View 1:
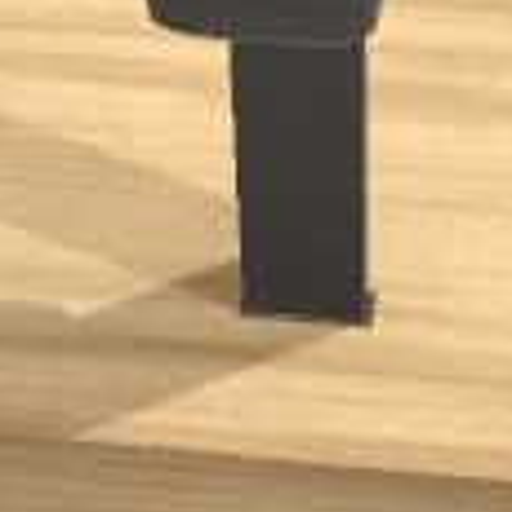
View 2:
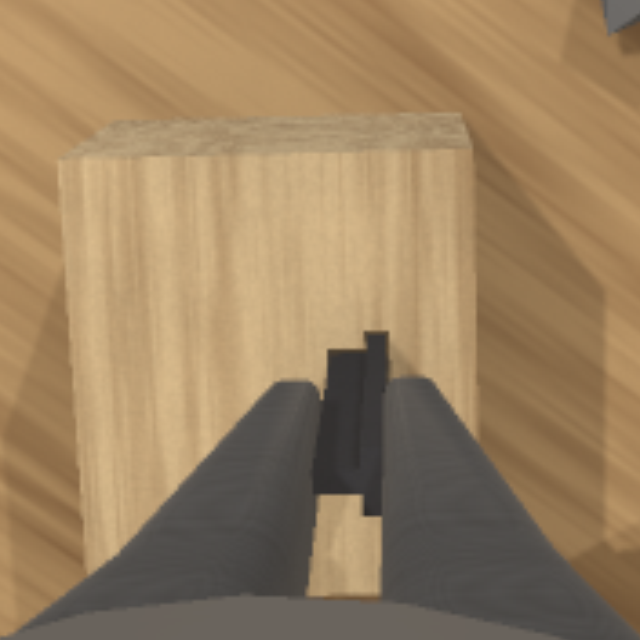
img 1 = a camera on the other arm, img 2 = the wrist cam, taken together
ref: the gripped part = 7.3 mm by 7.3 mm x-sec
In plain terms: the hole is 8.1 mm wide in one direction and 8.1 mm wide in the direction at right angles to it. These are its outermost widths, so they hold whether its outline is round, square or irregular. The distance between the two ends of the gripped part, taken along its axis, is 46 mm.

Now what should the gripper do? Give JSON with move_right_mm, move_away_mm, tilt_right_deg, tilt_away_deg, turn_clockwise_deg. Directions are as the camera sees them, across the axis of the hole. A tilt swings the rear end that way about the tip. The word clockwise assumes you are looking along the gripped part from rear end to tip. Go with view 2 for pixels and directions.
{"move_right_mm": 0.0, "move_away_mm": -0.1, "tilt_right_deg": 0, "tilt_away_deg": 0, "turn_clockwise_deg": 0}
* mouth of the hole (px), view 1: x=313, y=276
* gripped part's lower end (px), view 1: x=312, y=274
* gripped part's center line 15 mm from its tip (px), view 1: x=306, y=83
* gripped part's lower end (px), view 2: x=358, y=362
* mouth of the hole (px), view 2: x=358, y=361
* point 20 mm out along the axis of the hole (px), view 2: x=354, y=407
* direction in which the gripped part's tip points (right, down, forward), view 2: [-0.02, -0.20, 0.98]
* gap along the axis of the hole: 0.2 mm
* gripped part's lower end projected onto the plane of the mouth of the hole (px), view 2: x=358, y=362
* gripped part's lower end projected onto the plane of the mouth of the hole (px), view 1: x=312, y=276
